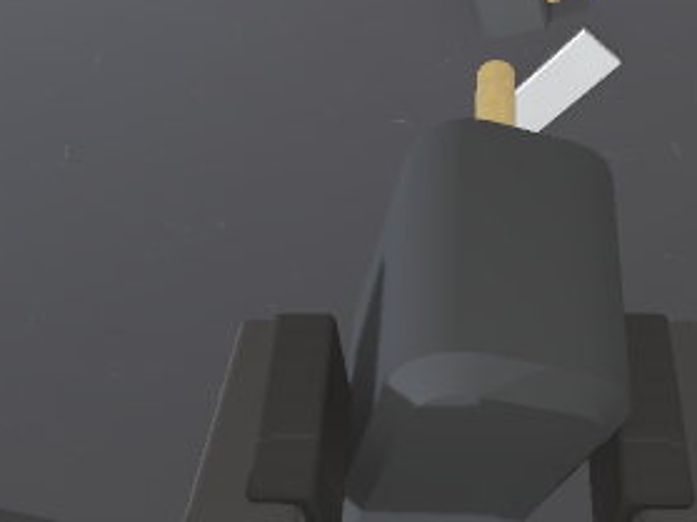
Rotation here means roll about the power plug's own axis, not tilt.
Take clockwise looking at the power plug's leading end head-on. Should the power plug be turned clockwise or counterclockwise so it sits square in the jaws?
clockwise
